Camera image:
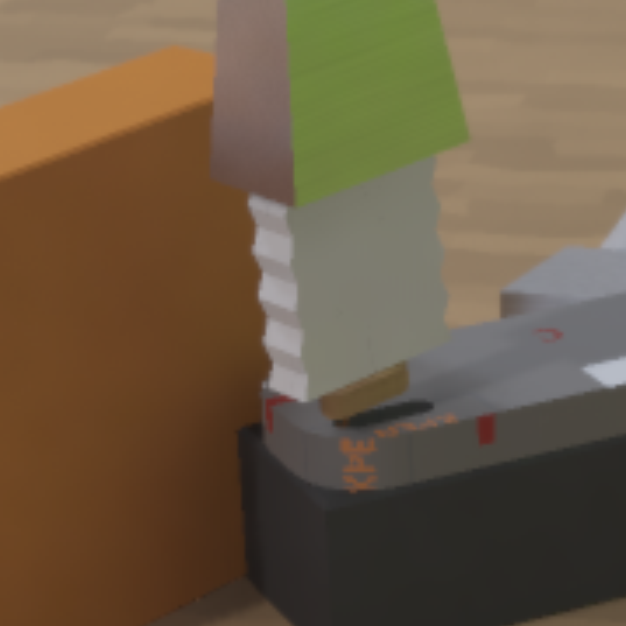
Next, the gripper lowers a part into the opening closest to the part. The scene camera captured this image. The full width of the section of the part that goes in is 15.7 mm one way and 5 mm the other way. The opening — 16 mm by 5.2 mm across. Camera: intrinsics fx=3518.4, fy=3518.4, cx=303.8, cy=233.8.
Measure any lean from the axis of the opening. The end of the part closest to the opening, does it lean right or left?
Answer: It leans right.
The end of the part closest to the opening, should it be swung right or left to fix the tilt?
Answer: It should be swung left.
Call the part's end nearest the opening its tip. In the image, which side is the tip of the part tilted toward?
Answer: Right
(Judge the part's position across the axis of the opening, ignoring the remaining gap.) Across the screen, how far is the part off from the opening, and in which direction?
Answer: 2.5 mm to the left
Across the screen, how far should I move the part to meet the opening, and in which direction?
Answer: 2.5 mm to the right
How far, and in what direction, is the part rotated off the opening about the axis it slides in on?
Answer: 16 degrees counterclockwise
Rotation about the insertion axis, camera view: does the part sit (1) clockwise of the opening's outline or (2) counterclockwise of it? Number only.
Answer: 2
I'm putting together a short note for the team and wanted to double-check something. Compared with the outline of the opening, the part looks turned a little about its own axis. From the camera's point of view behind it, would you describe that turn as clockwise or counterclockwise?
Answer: Counterclockwise
